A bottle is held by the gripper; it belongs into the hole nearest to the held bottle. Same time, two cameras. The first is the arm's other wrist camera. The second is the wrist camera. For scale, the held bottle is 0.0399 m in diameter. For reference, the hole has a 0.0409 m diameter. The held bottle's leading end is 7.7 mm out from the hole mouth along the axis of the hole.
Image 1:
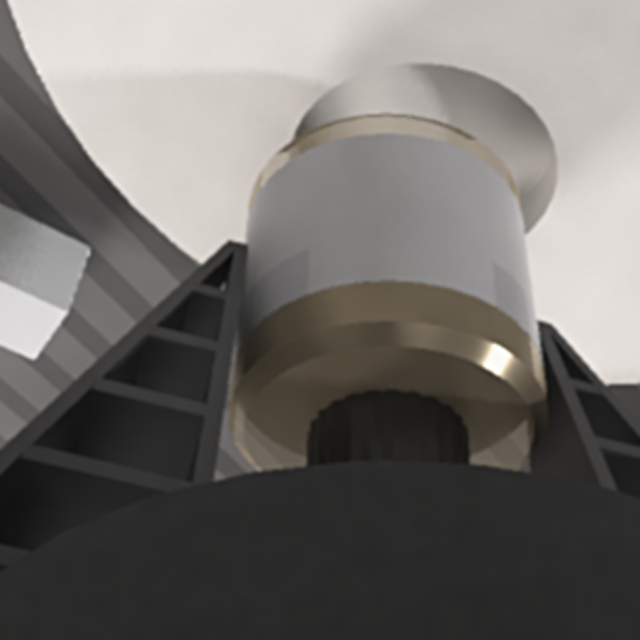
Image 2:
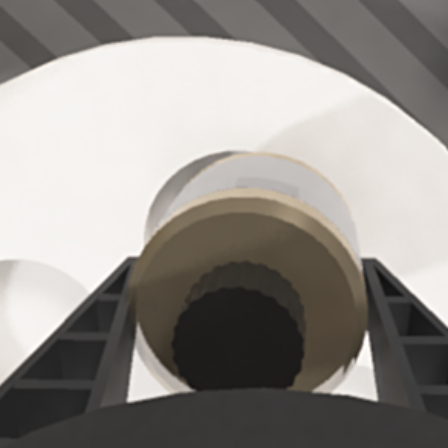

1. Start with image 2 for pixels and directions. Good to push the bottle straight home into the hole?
No. Swing the bottle's tail end 5° to the right, pivoting on its leading end. Shift the bottle 4.9 mm to the left and 1.9 mm further from the camera. Then slide it straight in.
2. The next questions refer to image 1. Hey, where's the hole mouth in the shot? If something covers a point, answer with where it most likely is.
(421,174)
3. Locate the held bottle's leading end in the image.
(383,209)
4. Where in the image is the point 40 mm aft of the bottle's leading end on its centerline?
(387,434)
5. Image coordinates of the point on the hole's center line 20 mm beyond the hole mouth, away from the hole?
(414,267)
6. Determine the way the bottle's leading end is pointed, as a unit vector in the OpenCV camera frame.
[0.03, -0.72, 0.69]
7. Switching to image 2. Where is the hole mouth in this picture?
(236,242)
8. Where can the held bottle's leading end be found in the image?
(260,244)
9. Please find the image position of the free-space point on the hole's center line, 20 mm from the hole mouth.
(236,273)
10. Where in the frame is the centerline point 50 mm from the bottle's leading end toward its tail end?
(238,342)
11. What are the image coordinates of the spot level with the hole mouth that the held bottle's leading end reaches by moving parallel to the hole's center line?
(259,233)
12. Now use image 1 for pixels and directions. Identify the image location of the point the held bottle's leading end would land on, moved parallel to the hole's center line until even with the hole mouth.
(386,175)
